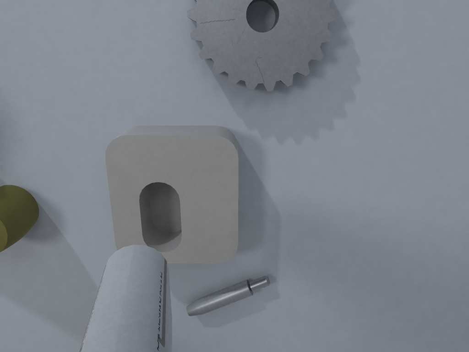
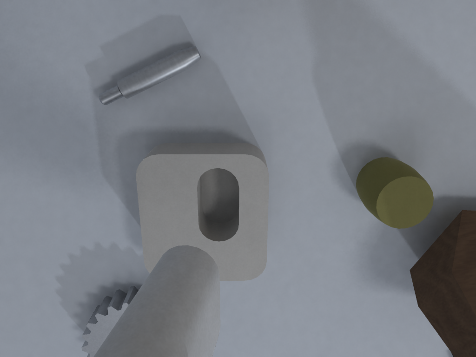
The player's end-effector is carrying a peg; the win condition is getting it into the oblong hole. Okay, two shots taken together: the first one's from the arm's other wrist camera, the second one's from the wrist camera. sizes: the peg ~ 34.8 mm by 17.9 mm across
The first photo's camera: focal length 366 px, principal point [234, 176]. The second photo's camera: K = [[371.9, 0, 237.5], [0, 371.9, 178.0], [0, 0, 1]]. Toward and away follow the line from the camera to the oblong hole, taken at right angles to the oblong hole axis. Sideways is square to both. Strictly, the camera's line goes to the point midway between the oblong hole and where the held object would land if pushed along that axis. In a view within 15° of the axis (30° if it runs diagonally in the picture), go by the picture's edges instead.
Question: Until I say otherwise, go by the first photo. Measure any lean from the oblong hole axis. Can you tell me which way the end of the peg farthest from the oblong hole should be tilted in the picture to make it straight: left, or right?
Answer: Left

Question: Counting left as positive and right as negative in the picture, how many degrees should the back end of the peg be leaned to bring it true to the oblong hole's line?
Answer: 8°

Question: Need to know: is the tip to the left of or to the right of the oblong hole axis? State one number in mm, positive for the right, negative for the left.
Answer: 3.4

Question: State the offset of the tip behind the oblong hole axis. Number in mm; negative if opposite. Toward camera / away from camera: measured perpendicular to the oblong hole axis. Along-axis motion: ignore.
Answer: -5.1

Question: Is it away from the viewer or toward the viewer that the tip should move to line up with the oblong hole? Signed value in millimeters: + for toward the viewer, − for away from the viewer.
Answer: -5.1
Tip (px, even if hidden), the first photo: [140, 294]
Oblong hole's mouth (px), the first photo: [160, 218]
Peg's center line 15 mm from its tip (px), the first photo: [135, 329]
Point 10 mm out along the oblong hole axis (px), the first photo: [156, 228]
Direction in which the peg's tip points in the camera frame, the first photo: [-0.16, -0.32, 0.93]
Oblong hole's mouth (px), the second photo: [218, 206]
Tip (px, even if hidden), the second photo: [191, 295]
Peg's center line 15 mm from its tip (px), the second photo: [174, 331]
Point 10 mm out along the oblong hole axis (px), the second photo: [217, 215]
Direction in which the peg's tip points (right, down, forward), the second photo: [0.16, -0.32, 0.93]
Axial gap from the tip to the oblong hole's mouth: 58.8 mm
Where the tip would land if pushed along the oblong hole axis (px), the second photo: [206, 212]
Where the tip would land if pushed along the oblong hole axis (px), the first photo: [171, 211]

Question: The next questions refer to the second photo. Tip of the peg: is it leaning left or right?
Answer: Right.
